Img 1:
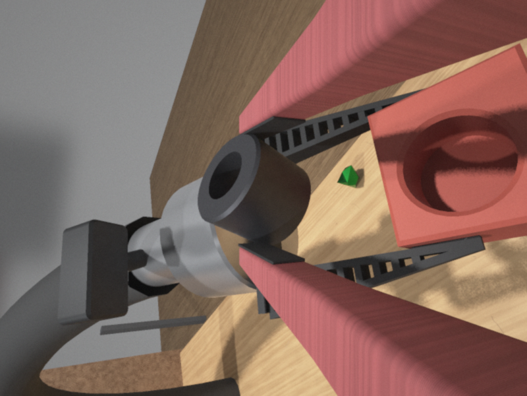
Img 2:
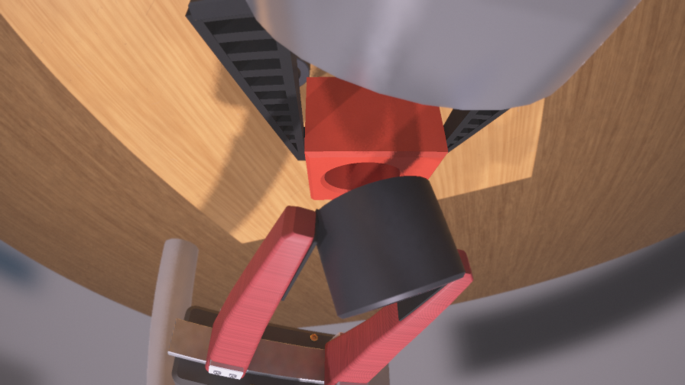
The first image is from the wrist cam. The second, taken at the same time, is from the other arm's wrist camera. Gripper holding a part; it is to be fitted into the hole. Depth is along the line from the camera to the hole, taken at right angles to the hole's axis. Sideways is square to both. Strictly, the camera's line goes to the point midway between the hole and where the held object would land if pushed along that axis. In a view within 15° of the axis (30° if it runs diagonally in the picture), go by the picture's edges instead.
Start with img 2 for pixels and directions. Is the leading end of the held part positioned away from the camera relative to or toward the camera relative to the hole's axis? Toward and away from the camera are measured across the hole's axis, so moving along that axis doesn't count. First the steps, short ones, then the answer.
Img 2: leading end at (371, 207), hole at (362, 180)
Img 1: leading end at (276, 204), hole at (452, 161)
Let g be the gap along the axis, d the offset away from img 2's camera, and s the offset to the right in img 2
s ≈ 2.8 mm
In img 2 it looks 8.0 mm out along the axis: 0.93 g + 0.38 d = 8.0
In img 1 it looks -60.0 mm across the axis (right is positive): 0.97 d + 0.23 s = -60.0
Solving: g = 34.1 mm, d = -62.5 mm
Answer: toward

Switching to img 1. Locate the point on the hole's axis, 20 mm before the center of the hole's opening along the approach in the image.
(438, 146)

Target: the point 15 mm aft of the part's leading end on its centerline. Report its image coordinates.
(250, 189)

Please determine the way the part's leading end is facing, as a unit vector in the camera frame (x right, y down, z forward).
[0.72, 0.40, 0.57]

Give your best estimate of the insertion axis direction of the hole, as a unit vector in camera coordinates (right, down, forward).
[0.68, 0.18, 0.71]

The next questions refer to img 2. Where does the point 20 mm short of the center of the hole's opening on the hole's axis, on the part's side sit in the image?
(364, 218)

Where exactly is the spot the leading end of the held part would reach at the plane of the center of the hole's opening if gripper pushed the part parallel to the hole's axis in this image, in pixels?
(364, 110)

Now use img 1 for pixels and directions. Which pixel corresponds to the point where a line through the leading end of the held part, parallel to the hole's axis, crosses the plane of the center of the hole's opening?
(320, 215)

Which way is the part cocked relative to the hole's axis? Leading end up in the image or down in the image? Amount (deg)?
9° down

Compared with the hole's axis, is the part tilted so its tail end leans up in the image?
yes
